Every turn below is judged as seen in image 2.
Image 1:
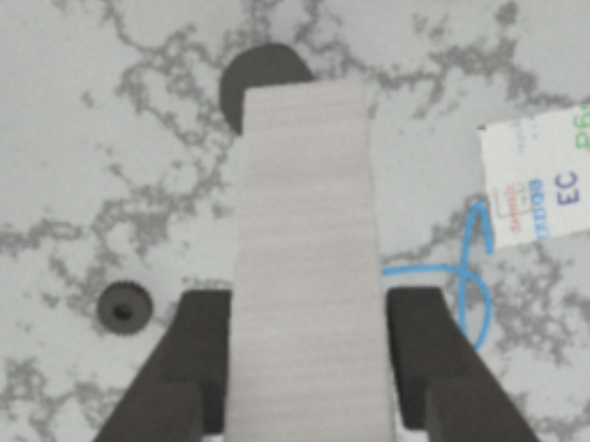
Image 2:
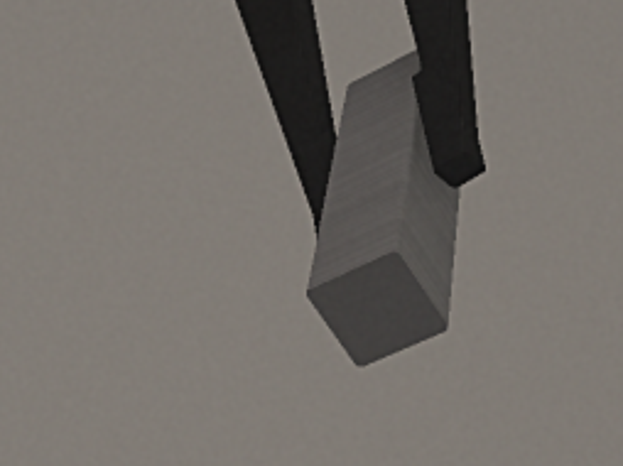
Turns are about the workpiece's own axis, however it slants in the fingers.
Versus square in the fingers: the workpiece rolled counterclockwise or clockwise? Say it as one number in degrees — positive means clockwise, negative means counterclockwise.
6

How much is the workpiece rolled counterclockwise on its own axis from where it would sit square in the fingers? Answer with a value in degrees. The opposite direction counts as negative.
-6
